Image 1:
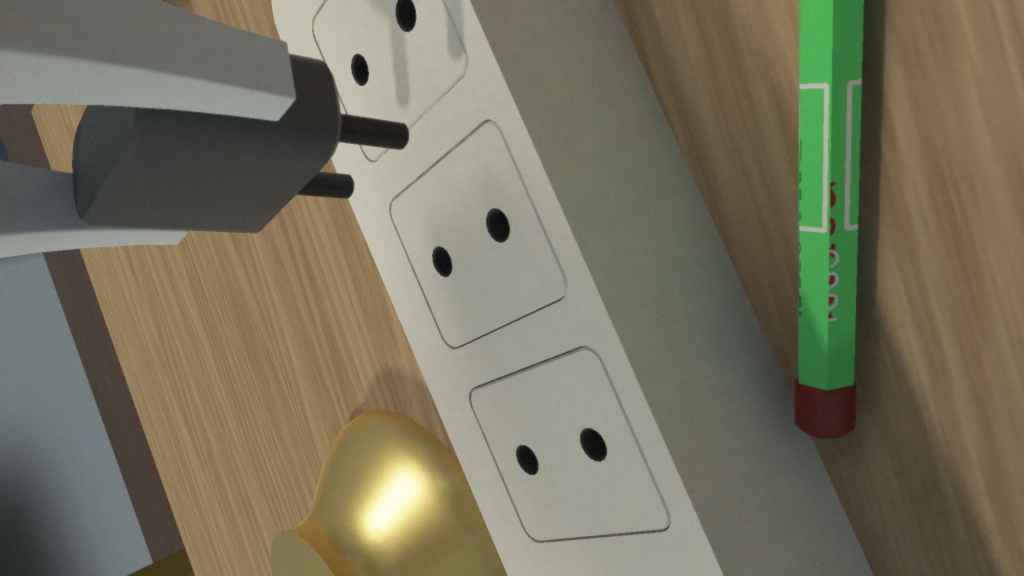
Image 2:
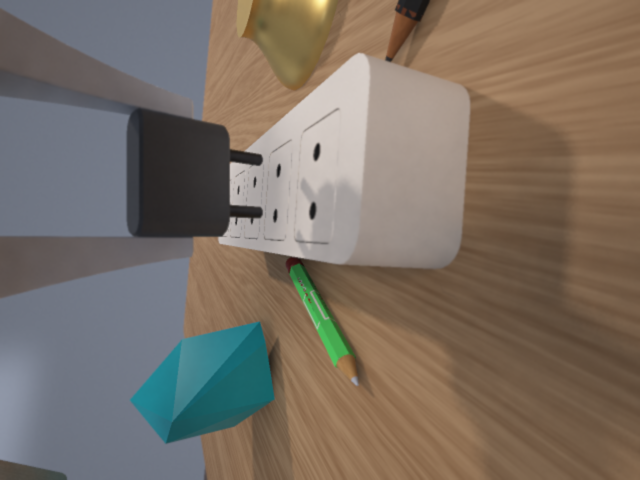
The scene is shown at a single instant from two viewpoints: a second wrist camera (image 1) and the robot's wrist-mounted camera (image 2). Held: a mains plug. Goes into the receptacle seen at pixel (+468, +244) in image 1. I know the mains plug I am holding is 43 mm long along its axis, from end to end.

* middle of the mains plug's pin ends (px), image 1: [375, 163]
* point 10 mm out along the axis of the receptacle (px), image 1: [423, 258]
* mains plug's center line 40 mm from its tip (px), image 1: [120, 134]
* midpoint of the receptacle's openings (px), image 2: [276, 193]
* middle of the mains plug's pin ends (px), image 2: [260, 186]
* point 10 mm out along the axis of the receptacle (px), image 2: [253, 190]
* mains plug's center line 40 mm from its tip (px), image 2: [142, 174]
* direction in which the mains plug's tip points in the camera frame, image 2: [0.77, 0.00, 0.64]
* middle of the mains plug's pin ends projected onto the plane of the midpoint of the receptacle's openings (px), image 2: [291, 190]
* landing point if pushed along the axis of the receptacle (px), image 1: [430, 151]
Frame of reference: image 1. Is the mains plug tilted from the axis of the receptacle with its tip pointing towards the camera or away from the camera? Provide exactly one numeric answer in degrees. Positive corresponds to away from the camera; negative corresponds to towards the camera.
0
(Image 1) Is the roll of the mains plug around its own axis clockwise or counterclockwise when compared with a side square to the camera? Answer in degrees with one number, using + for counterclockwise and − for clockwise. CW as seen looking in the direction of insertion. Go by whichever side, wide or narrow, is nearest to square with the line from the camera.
29
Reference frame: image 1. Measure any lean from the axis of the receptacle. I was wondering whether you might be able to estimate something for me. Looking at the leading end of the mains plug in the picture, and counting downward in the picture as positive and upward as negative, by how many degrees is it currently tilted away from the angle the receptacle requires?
+16°
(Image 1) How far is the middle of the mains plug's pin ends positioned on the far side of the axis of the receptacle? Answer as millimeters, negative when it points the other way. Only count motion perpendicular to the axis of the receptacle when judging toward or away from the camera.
4
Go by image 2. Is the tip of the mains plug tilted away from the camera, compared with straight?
Yes
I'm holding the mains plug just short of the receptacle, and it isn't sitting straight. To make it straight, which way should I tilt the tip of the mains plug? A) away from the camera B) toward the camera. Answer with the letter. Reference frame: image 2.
B
